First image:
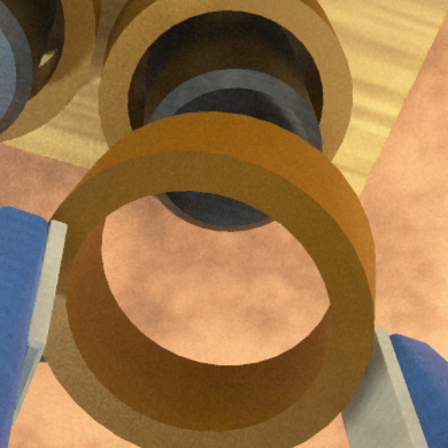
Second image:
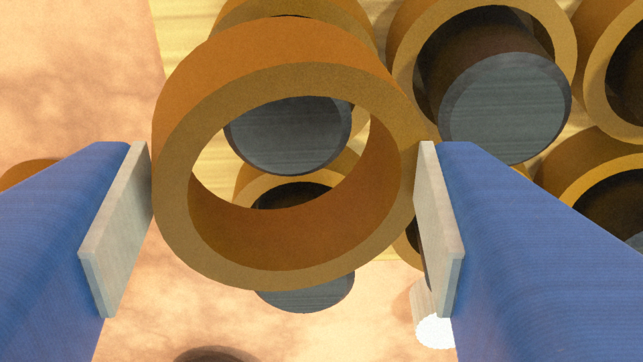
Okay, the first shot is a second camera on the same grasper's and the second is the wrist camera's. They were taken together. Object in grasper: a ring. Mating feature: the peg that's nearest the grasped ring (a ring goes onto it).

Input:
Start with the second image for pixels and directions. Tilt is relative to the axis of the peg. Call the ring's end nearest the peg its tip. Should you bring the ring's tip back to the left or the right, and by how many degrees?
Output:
The right, 14°
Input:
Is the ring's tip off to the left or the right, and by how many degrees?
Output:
The left, 14°
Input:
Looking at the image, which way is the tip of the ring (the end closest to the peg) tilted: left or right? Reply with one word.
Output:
left
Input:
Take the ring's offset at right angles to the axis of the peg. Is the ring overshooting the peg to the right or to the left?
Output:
left
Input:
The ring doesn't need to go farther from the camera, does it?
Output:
Yes, it does.
